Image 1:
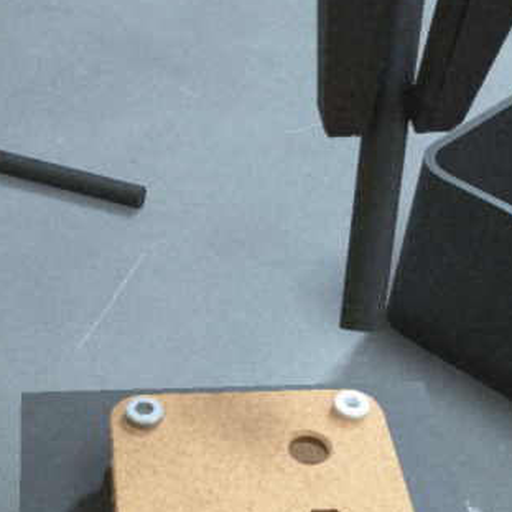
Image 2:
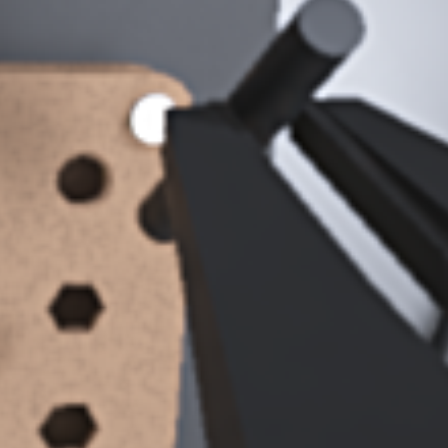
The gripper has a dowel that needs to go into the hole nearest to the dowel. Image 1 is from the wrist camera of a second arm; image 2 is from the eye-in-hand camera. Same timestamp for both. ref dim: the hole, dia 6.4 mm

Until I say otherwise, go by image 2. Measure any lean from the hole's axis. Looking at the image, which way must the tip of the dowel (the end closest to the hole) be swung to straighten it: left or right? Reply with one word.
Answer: right

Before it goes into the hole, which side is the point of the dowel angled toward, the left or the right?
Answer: It's angled toward the left.

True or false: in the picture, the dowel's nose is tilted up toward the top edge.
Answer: False

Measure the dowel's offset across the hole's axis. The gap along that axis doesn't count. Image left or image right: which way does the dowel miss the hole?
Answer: Image right

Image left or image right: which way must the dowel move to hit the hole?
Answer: Image left

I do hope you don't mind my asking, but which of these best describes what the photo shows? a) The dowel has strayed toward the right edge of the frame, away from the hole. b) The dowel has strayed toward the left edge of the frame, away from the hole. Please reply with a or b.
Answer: a
